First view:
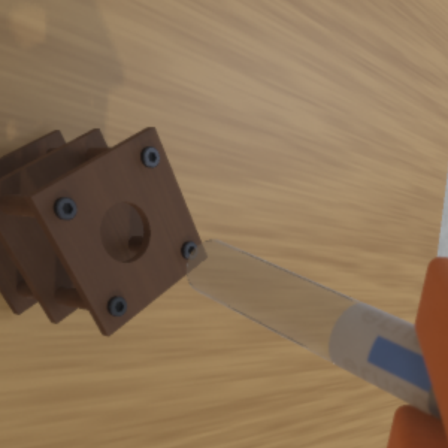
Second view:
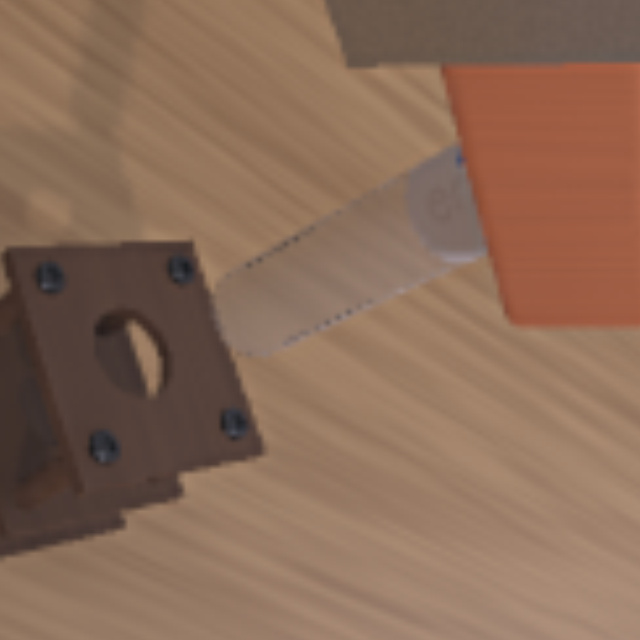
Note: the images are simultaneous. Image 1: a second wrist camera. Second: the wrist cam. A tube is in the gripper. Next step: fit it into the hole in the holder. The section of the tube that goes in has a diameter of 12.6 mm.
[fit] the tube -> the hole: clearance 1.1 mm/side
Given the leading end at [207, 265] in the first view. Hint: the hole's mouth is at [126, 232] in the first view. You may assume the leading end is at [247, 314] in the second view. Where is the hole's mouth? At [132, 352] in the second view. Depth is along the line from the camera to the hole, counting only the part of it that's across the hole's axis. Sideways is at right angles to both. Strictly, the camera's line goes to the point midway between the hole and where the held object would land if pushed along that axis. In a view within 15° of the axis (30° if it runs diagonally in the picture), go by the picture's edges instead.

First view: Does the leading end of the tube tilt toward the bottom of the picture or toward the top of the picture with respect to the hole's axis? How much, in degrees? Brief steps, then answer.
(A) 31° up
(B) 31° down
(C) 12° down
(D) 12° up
Leading end at [207, 265]
50 mm back along its center line: [374, 345]
If it were straight, that would be at [401, 290]
The difference has a component of 56.4 px toward the bottom of the picture
At about 5.49 px/mm, that's 56.4 / 5.49 = 10.3 mm
Its back end leans asin(10.3 / 50) = 12° that way, so its leading end points toward the top of the picture
Answer: D
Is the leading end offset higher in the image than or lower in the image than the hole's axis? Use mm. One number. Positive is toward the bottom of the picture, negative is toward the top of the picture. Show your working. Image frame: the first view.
Leading end at [207, 265], hole at [126, 232]
Gap along the axis ≈ 27.4 mm
Pushed straight in, it lands at [129, 255]
Its miss has a component of 22.4 px toward the bottom of the picture
Scale that way ≈ 4.09 px/mm
Offset = 22.4 / 4.09 = 5.5 mm
Answer: 5.5
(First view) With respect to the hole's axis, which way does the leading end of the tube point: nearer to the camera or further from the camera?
further
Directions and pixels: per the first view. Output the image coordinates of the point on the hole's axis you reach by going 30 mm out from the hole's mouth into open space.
[213, 241]
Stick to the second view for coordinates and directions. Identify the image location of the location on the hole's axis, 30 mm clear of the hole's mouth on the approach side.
[257, 271]
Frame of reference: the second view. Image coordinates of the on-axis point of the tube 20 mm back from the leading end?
[327, 272]
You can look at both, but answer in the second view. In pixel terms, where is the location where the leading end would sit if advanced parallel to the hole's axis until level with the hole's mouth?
[133, 386]
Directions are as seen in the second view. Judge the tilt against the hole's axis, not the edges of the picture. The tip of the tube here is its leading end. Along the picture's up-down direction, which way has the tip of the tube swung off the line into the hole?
Upward
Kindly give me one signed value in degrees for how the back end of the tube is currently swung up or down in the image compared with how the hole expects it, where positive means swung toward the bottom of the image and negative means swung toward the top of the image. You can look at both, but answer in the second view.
+2°
